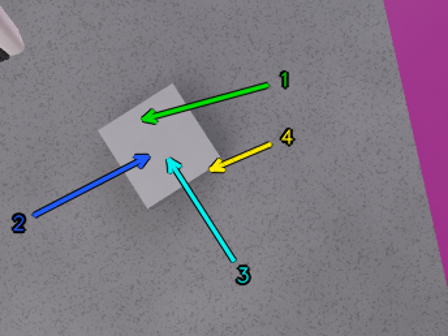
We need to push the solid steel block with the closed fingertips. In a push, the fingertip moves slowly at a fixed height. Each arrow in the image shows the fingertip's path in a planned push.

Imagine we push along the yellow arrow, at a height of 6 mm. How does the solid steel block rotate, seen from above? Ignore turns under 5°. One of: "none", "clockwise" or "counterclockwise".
clockwise
